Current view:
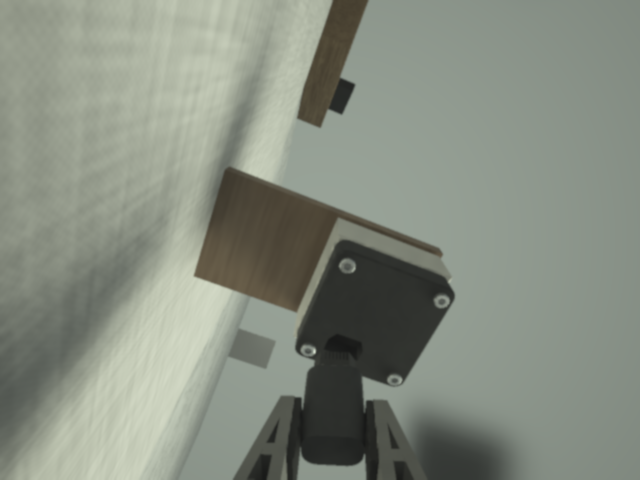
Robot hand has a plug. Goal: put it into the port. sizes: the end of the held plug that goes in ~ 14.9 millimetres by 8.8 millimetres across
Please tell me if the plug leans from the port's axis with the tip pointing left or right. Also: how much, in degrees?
1° right
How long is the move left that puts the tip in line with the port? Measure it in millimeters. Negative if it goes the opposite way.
-4
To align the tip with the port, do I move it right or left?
right
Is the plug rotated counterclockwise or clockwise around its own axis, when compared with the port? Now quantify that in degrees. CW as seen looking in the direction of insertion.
21° counterclockwise
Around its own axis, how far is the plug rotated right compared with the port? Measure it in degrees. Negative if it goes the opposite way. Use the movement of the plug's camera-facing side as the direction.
-21
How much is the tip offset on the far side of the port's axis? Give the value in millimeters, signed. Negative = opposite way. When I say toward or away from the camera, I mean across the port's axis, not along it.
-6
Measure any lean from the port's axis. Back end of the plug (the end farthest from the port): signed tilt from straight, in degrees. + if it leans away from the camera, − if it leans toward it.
2°
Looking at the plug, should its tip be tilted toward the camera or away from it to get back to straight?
away
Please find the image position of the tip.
(334, 361)
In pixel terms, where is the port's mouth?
(344, 346)
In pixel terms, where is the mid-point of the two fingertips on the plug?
(333, 414)
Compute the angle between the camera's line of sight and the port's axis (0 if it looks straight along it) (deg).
38
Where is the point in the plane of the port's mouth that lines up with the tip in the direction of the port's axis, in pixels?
(334, 335)
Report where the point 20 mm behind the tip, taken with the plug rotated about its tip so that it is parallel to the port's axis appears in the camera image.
(334, 403)
